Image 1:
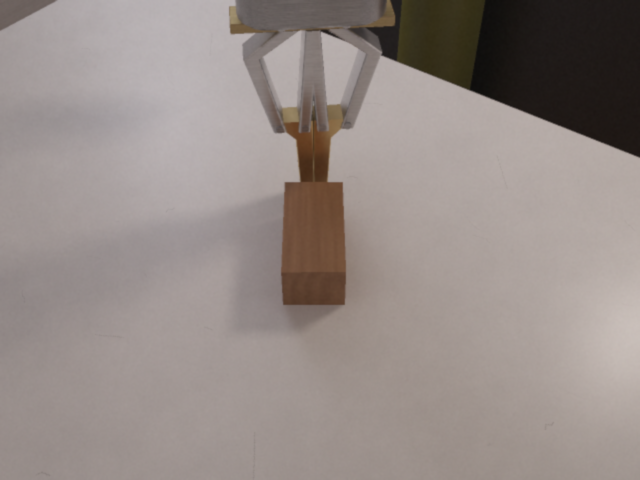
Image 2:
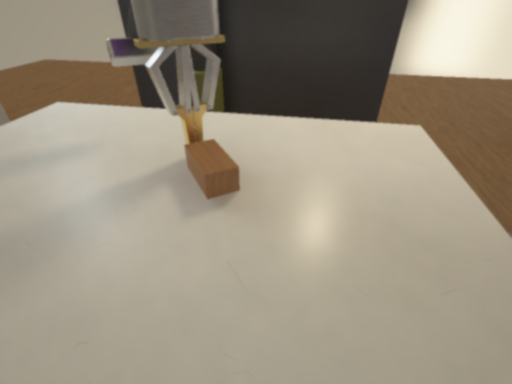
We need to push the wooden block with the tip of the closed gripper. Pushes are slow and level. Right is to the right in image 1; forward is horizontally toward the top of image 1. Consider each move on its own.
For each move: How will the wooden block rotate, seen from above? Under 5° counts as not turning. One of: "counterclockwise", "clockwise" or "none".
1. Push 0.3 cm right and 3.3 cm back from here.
none
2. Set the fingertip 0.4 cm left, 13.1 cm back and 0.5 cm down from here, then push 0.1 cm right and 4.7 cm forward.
none
